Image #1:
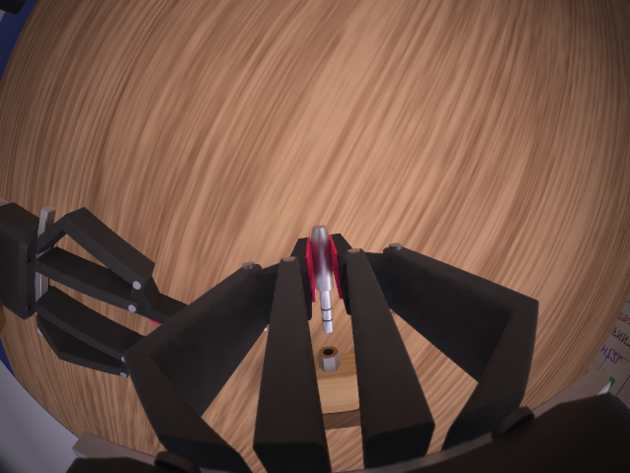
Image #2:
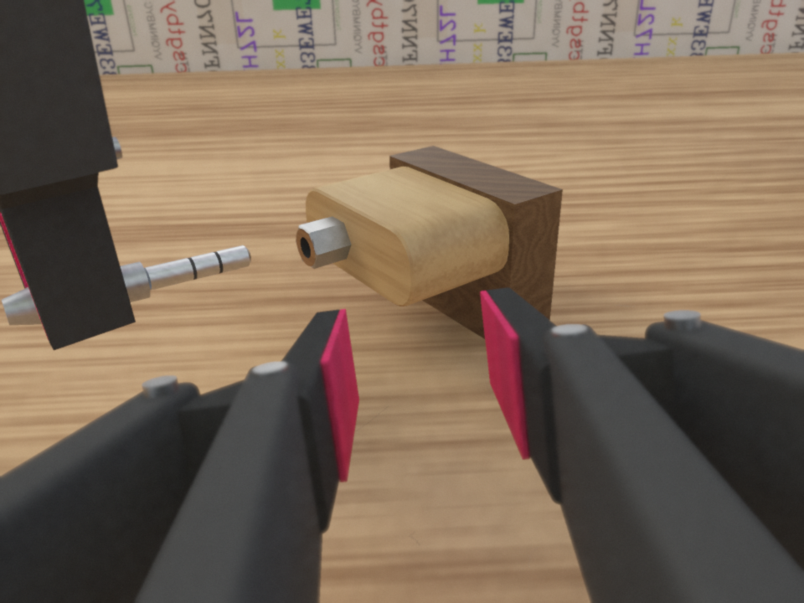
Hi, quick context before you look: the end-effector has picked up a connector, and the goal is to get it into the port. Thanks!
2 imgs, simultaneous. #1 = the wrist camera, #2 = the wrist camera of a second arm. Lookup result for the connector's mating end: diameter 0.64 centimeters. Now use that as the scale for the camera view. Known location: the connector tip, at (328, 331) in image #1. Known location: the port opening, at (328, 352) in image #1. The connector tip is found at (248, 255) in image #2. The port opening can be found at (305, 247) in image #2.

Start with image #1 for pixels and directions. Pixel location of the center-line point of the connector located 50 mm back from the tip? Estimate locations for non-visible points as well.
(321, 252)
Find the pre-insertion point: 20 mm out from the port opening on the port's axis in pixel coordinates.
(325, 326)
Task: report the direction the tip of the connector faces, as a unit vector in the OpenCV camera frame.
[0.09, 0.96, 0.27]
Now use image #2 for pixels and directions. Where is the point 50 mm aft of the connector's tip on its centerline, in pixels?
(64, 298)
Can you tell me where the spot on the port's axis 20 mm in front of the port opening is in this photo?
(245, 265)
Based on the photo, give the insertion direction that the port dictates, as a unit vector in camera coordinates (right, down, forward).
[0.81, -0.30, 0.50]
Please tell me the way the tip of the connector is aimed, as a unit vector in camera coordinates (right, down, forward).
[0.82, -0.26, 0.51]
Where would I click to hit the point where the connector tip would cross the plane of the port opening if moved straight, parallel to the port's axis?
(302, 239)
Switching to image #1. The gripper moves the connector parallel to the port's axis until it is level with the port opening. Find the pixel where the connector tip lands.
(330, 353)
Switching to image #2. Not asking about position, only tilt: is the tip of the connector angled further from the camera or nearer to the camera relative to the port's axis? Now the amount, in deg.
0 deg
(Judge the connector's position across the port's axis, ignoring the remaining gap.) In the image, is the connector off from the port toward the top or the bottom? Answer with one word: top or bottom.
top
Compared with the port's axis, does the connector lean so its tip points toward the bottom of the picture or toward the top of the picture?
Down
